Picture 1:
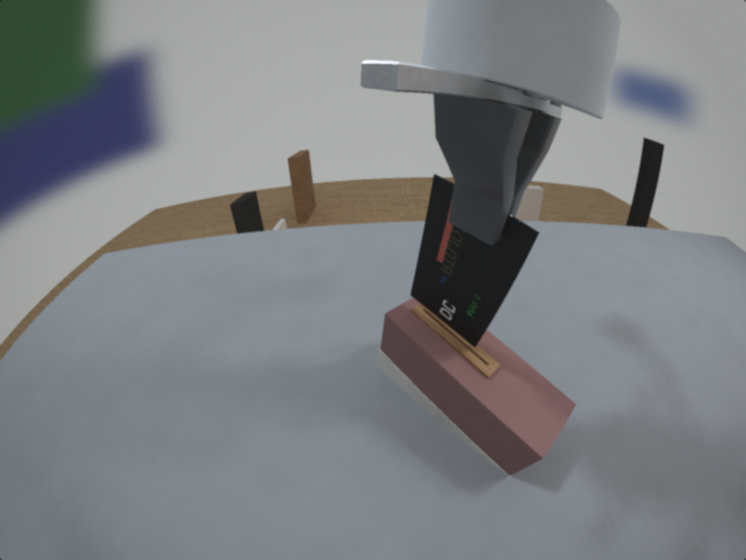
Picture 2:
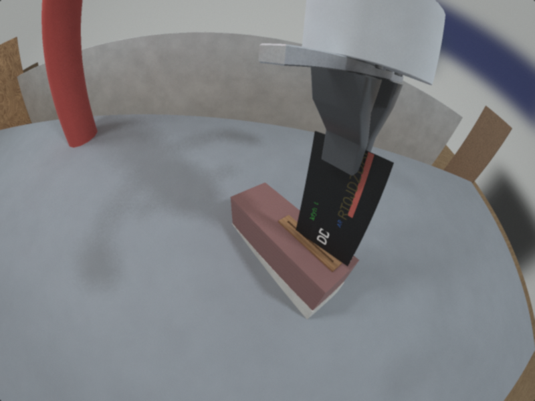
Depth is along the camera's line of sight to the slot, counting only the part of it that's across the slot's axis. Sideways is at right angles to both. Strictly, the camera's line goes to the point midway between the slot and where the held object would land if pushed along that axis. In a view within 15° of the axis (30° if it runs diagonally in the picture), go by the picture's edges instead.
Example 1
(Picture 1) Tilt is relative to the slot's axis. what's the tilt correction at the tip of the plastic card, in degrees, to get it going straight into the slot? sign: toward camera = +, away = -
+6°
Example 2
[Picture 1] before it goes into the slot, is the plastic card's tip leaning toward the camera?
no
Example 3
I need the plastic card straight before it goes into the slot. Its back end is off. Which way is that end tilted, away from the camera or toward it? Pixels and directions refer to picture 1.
Toward the camera.
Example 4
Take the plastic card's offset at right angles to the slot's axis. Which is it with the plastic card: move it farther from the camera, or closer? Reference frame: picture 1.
Move it closer to the camera, 5.4 mm.
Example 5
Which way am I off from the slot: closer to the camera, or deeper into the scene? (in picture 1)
Deeper into the scene.
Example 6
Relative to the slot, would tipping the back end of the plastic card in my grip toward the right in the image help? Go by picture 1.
No
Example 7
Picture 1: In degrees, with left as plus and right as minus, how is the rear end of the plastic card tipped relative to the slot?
-2°
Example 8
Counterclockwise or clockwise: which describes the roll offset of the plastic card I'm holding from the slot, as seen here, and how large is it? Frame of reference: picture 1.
Counterclockwise, 5°.
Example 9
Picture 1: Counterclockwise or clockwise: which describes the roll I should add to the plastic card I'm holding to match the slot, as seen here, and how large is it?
Clockwise, 5°.
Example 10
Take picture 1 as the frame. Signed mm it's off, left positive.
11.0 mm
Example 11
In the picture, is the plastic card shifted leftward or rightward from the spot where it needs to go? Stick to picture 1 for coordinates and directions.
It's shifted leftward.
